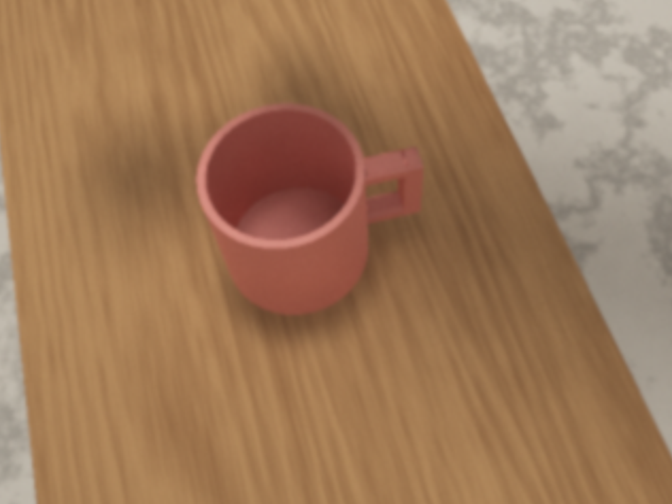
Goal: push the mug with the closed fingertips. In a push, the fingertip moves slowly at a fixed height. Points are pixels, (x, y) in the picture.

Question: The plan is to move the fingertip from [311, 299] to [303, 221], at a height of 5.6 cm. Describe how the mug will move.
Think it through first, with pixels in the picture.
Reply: In the picture, it goes mostly up.
The center of mass is at [303, 215]. Projected to the push's height, it's at [299, 193].
The push's line passes through the center of mass.
Pushing up, through the center of mass, slides it with almost no turn.
Answer: It slides along with almost no turn.
